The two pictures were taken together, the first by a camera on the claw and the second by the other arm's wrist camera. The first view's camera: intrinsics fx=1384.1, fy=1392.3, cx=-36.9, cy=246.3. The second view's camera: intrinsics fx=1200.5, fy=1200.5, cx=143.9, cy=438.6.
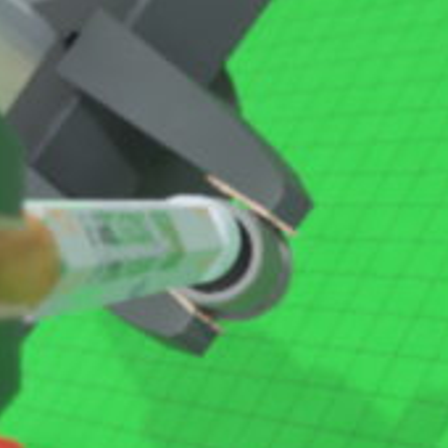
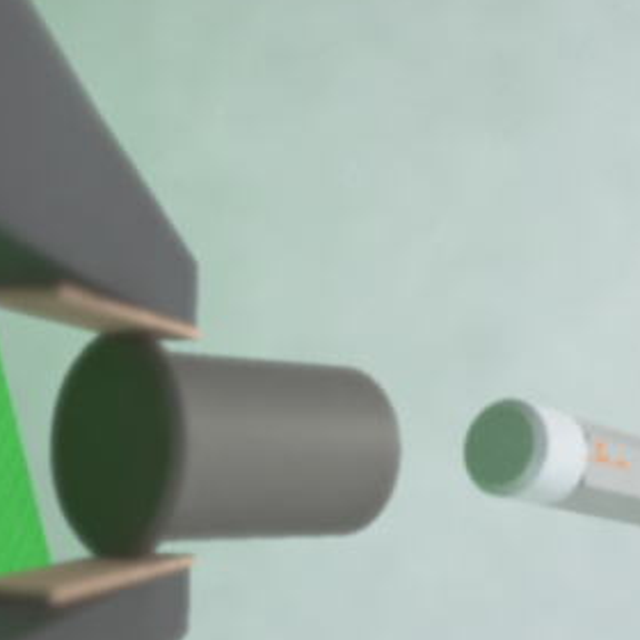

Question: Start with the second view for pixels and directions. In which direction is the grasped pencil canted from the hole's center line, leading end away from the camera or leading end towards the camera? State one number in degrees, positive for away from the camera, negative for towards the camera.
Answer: -2

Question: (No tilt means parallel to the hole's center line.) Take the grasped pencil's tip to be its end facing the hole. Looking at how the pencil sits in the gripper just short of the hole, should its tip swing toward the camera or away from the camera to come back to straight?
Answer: Its tip should swing 2° away from the camera.

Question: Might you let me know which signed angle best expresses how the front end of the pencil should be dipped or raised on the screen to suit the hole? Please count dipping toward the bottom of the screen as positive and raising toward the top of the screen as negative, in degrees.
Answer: +8°

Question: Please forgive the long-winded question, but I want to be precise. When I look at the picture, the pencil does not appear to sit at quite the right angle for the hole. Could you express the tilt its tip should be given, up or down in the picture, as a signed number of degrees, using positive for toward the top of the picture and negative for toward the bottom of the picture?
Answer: -8°

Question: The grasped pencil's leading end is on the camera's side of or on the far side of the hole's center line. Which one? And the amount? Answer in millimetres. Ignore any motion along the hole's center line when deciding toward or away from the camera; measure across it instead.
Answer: far side, 3.0 mm
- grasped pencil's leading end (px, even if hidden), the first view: (199, 239)
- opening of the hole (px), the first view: (210, 251)
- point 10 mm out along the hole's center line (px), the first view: (197, 244)
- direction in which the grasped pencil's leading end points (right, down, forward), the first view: [0.38, -0.03, 0.92]
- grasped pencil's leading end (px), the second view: (499, 446)
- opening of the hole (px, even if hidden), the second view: (339, 451)
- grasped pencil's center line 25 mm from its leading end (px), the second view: (629, 478)
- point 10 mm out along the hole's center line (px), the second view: (416, 453)
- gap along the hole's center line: 25.8 mm
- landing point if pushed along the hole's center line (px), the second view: (316, 440)
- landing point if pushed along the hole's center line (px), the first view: (230, 258)
